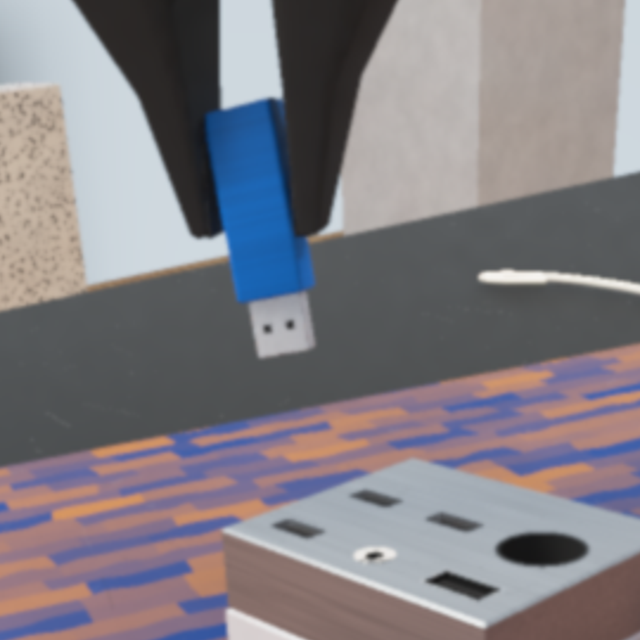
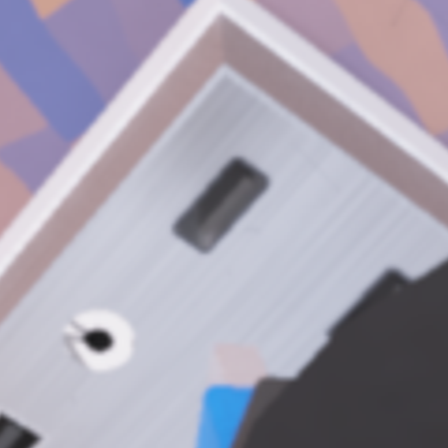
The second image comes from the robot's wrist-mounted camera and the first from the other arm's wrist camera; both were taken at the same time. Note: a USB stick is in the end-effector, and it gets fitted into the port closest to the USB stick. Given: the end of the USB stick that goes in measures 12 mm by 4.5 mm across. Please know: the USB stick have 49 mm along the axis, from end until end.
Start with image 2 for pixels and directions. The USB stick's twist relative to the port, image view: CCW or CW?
CCW
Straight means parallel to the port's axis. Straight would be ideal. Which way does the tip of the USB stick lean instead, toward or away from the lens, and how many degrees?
Away from the lens, 8.4°
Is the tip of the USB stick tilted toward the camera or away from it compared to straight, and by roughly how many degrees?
Away from the camera, 8.4°
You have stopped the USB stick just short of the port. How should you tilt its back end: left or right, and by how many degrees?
Left, 7.8°
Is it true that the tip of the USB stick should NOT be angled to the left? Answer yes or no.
yes
